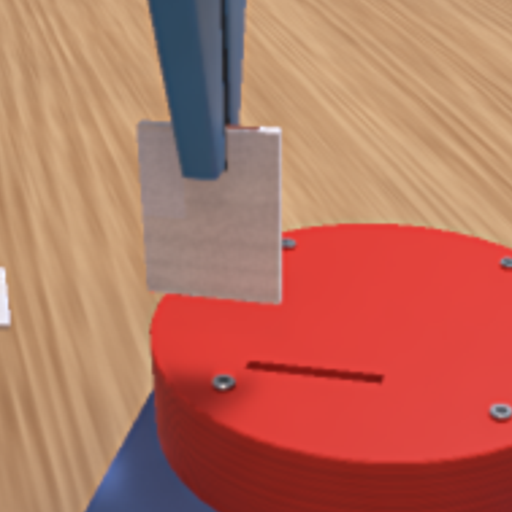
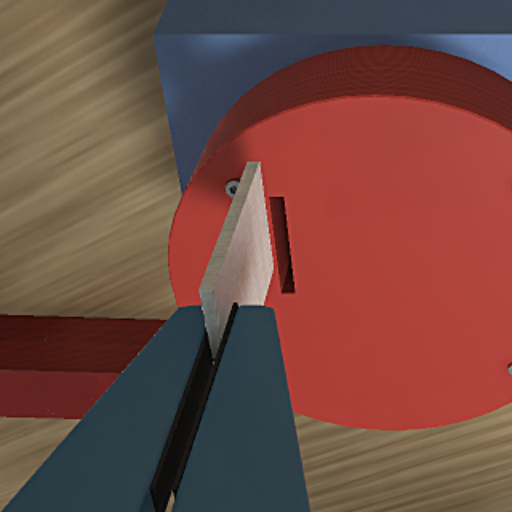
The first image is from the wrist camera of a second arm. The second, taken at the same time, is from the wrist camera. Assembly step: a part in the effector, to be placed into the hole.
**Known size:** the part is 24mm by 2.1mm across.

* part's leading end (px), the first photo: (214, 295)
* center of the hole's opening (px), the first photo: (314, 372)
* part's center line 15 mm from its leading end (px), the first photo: (211, 219)
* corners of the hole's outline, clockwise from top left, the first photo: (248, 360), (384, 374), (382, 383), (244, 369)
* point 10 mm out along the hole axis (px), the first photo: (314, 324)
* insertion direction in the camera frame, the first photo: [0.05, 0.87, 0.50]
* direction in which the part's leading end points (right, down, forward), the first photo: [0.04, 0.86, 0.50]
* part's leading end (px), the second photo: (261, 216)
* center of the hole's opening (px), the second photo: (282, 246)
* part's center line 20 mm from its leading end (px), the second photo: (235, 294)
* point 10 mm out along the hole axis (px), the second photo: (272, 280)
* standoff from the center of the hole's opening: 13.5 mm
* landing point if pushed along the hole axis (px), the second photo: (275, 172)
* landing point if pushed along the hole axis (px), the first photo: (216, 360)
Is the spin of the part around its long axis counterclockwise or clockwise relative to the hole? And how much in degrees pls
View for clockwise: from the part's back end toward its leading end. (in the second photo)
0°
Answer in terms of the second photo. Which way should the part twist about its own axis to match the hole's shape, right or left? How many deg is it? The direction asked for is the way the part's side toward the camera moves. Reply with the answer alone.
0°
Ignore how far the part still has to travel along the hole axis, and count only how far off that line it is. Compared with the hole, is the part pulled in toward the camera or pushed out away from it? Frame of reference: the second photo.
Pulled in
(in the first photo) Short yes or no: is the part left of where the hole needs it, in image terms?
Yes
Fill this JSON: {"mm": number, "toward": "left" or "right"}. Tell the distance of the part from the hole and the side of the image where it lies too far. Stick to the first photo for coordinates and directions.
{"mm": 17.6, "toward": "left"}
